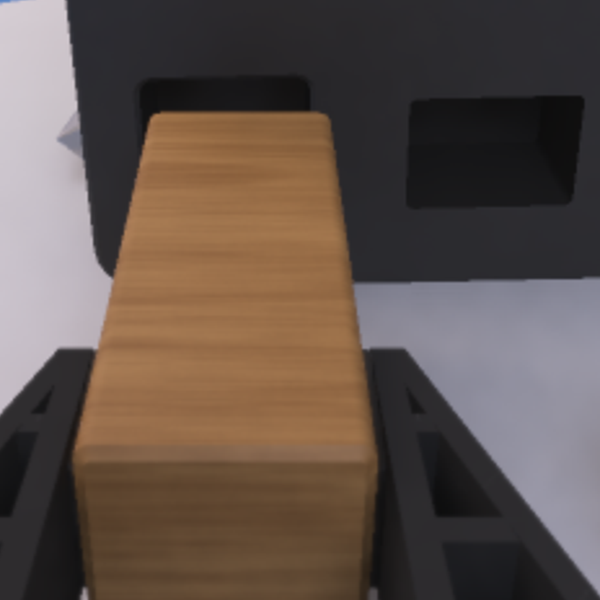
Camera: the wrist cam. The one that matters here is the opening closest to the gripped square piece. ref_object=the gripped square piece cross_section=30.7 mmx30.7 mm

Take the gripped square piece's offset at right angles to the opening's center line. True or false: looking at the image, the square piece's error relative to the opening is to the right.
True
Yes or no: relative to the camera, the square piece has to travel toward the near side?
No
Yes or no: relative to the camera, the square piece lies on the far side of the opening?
No
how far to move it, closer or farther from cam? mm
farther, 3.0 mm
